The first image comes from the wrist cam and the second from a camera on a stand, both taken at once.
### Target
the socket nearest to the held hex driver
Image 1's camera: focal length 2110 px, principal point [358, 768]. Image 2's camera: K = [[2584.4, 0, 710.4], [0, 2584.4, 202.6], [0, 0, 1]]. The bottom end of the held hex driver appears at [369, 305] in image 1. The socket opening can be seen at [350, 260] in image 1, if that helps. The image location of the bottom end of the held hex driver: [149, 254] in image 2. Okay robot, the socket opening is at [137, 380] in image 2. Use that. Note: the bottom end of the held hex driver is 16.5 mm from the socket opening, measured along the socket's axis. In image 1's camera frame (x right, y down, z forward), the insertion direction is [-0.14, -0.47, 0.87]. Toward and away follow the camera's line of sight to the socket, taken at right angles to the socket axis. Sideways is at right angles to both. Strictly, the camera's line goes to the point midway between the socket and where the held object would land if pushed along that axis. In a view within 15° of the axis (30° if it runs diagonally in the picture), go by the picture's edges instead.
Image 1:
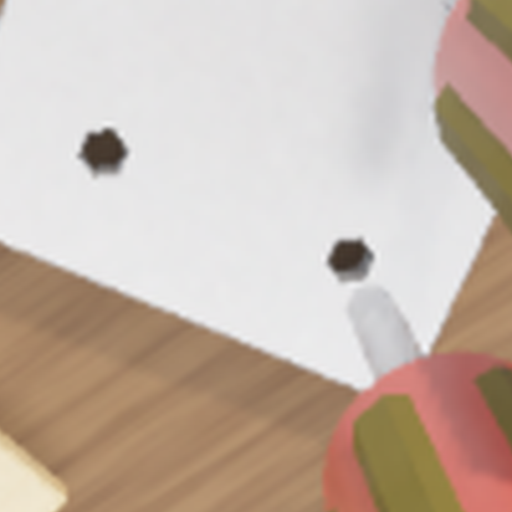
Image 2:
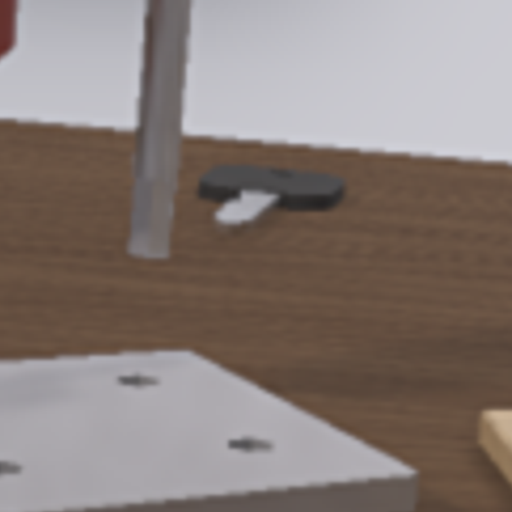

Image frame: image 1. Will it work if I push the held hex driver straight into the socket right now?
Yes. It's lined up and straight, so slide it straight in.
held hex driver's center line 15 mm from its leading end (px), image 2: [158, 137]
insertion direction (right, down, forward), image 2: [-0.10, 0.98, 0.17]
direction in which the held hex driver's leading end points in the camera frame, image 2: [-0.11, 0.98, 0.15]
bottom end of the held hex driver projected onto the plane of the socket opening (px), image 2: [140, 380]
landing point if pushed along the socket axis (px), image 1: [349, 264]
